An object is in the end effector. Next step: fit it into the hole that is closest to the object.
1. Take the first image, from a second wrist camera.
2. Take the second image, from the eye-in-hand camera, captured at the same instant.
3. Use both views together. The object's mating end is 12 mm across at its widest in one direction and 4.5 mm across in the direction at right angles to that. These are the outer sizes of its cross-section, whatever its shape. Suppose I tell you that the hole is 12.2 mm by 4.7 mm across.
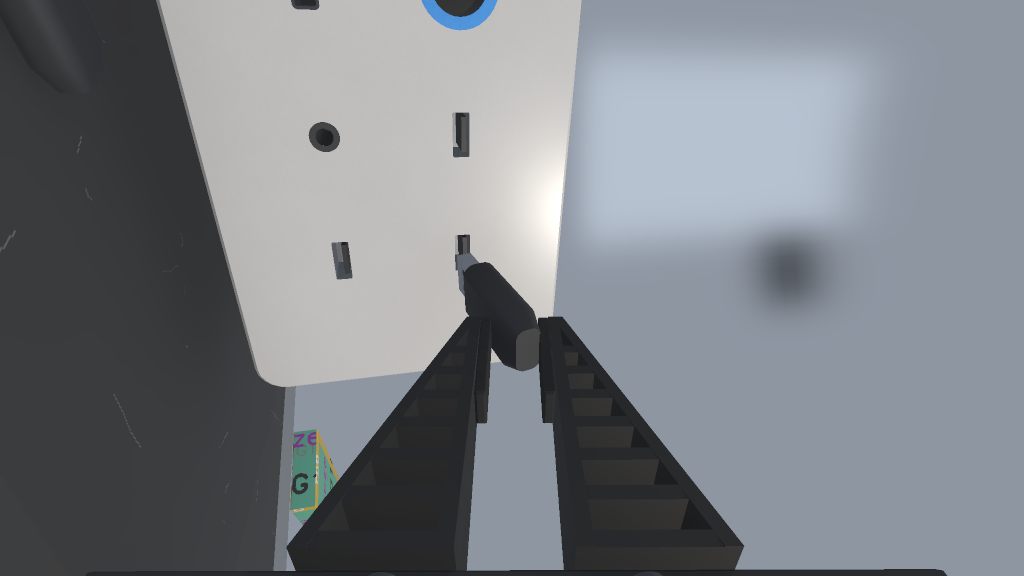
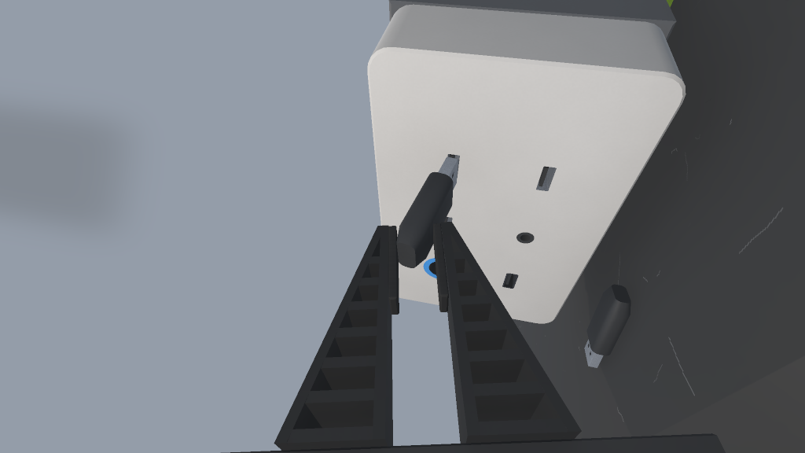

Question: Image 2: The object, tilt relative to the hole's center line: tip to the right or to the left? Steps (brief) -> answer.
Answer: Tip at [451, 169]
30 mm back along its center line: [422, 224]
If it were straight, that would be at [439, 228]
The difference has a component of 17.3 px to the left
At about 2.97 px/mm, that's 17.3 / 2.97 = 5.8 mm
Its tail end leans asin(5.8 / 30) = 11° that way, so its tip points to the right
Final answer: right
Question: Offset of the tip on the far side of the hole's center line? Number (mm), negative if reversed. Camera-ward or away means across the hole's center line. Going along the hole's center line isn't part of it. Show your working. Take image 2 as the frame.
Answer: Image 2: tip at [451, 169], hole at [452, 166]
Image 1: tip at [464, 271], hole at [462, 252]
Let g be the gap along the axis, d the offset away from image 2's camera, and s the offset to the right in image 2
s ≈ 0.0 mm
In image 2 it looks 1.2 mm out along the axis: 0.66 g + 0.75 d = 1.2
In image 1 it looks 5.5 mm out along the axis: 0.45 g - 0.83 d - 0.34 s = 5.5
Solving: g = 5.8 mm, d = -3.5 mm
Final answer: -3.5
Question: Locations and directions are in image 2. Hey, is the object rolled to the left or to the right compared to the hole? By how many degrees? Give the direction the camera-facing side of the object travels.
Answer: left, 3°
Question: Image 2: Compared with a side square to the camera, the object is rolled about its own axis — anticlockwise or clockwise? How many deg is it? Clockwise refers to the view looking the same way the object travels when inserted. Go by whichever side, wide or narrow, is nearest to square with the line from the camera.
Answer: anticlockwise, 19°
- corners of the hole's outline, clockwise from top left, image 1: [454, 235], [469, 234], [470, 269], [455, 270]
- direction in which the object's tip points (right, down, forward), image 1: [-0.42, -0.47, 0.78]
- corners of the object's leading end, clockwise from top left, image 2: [446, 156], [458, 158], [456, 183], [446, 180]
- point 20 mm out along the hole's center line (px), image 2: [445, 202]
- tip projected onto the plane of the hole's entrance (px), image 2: [454, 160]
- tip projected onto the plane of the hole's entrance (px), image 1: [461, 262]
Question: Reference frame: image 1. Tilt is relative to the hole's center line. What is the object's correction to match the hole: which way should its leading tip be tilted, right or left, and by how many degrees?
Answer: Right, 11 degrees
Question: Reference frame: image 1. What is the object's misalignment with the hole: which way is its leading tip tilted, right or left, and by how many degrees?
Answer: Left, 11 degrees
